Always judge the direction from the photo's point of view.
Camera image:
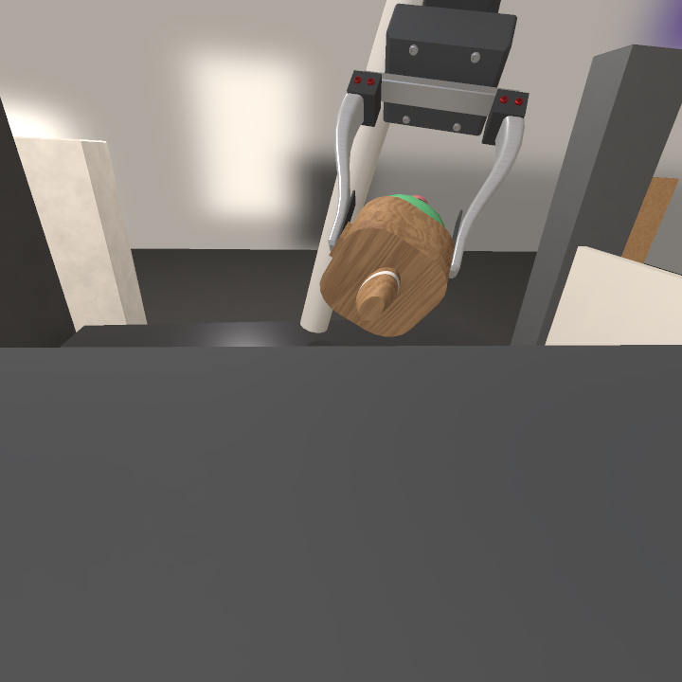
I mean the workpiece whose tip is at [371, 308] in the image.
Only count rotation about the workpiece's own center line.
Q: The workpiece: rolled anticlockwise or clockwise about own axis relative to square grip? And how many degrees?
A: 23.9 deg clockwise
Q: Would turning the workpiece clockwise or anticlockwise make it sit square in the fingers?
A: Anticlockwise
